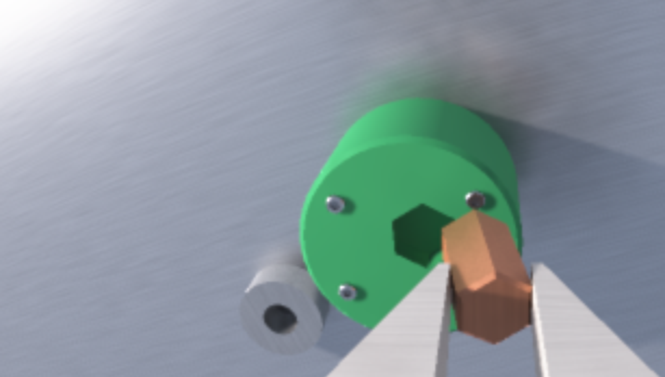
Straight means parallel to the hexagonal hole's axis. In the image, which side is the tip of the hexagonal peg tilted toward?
Left
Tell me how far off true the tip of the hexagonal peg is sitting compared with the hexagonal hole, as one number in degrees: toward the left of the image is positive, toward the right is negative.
8.8°
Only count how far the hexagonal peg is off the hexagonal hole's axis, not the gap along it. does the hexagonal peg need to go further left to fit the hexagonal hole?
yes
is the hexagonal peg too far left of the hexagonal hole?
no
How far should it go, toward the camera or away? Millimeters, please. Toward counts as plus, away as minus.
-5.1 mm
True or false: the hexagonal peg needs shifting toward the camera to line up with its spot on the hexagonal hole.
False
